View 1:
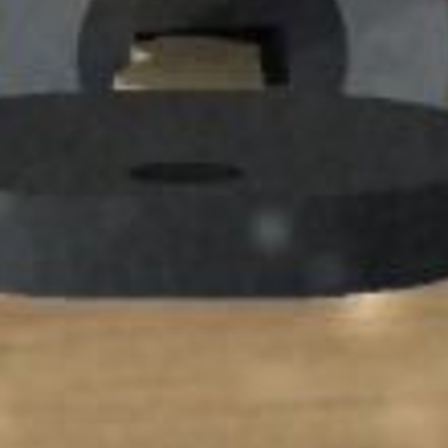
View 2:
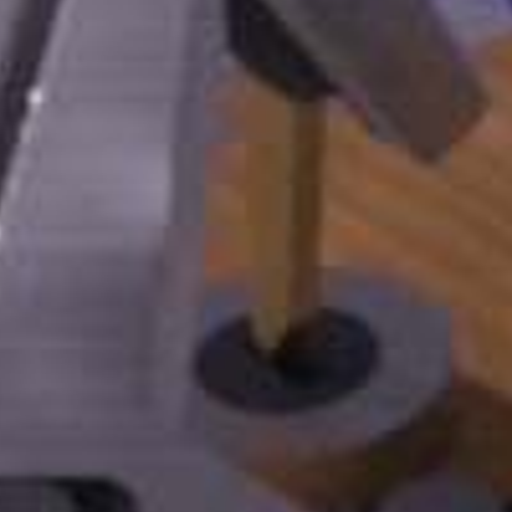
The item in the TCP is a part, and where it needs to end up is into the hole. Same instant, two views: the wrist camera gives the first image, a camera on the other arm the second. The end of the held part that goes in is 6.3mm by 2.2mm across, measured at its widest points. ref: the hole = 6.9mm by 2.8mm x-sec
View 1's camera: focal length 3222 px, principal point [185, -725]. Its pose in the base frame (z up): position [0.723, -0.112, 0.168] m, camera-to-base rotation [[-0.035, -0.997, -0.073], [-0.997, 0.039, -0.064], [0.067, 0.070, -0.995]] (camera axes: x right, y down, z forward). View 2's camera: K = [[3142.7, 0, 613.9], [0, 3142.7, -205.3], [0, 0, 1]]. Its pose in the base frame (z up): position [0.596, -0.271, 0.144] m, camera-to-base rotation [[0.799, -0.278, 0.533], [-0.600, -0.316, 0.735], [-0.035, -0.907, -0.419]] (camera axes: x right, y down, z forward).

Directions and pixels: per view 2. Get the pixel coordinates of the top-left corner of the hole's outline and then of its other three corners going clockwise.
[241, 342], [278, 326], [334, 373], [296, 390]

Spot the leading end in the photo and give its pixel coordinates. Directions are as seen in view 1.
[185, 61]

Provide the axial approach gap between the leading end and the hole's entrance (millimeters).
0.4

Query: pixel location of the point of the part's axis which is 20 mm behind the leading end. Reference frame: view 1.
[185, 139]

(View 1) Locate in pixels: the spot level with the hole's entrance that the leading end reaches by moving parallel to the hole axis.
[185, 58]

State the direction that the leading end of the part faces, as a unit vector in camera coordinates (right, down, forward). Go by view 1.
[0.00, 0.09, 1.00]

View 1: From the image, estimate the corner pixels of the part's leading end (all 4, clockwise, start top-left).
[164, 36], [206, 36], [207, 86], [164, 86]

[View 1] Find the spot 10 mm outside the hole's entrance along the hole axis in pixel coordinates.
[230, 132]

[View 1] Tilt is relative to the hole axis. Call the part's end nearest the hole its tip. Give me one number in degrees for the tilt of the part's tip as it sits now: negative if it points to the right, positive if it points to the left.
-1.7°

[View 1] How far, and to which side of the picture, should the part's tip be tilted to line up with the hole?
1.7° to the left

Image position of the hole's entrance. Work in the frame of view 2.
[287, 357]

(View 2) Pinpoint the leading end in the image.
[277, 344]

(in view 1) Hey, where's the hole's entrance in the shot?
[212, 57]

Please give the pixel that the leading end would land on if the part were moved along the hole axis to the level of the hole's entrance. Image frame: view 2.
[277, 349]

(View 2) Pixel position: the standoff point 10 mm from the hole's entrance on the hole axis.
[275, 226]

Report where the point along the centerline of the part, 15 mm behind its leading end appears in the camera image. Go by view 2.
[284, 129]

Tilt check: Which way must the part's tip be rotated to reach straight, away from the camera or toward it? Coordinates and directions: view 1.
The tip must be rotated 10.0° toward the camera.

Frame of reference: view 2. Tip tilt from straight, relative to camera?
7.6° toward the camera.

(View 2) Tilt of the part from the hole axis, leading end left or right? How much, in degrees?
6.7 degrees left

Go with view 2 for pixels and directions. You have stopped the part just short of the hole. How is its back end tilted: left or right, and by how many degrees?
Right, 6.7°
